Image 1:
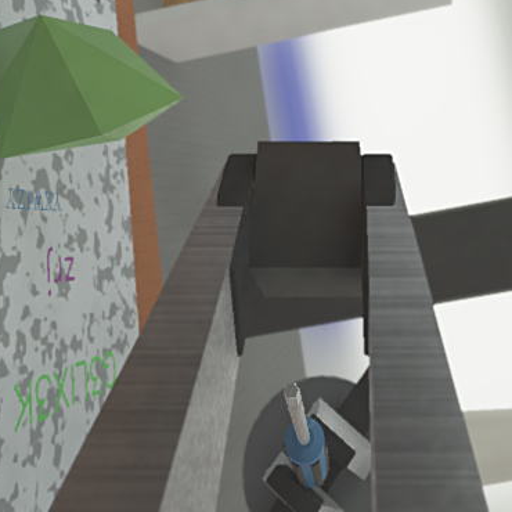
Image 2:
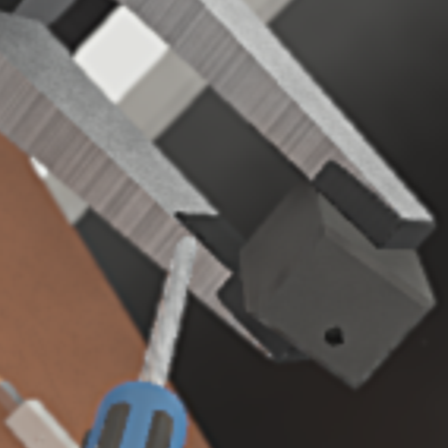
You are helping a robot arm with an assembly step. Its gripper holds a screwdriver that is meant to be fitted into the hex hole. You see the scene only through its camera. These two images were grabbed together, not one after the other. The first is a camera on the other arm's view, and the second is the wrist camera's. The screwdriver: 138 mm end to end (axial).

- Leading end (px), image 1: (291, 390)
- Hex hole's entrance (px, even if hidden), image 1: (296, 230)
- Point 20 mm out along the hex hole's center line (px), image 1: (302, 252)
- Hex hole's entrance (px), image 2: (334, 336)
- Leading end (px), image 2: (187, 245)
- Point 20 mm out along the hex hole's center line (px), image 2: (347, 390)
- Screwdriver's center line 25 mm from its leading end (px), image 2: (173, 300)
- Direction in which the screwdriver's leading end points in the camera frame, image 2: [0.12, -0.35, 0.93]
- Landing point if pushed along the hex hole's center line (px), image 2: (186, 232)
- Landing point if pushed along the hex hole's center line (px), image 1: (289, 388)
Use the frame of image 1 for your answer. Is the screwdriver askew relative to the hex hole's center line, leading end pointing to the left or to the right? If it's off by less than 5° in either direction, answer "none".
none
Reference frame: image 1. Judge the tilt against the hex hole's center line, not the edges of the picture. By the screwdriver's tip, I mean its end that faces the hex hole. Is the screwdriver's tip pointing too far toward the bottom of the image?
No
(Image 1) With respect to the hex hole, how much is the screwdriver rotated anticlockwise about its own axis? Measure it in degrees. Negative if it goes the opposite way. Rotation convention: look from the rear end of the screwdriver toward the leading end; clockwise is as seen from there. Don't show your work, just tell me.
20
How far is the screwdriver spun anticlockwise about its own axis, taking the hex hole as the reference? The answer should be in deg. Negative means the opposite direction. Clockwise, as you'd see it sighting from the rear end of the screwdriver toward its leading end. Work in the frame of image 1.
20
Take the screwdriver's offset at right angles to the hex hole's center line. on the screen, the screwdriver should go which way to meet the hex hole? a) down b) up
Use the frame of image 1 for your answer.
b
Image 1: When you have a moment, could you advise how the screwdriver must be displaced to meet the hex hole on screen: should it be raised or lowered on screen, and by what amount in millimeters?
Raised, 31.9 mm
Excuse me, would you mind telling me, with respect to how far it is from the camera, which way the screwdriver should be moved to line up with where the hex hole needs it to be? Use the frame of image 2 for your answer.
Farther from the camera
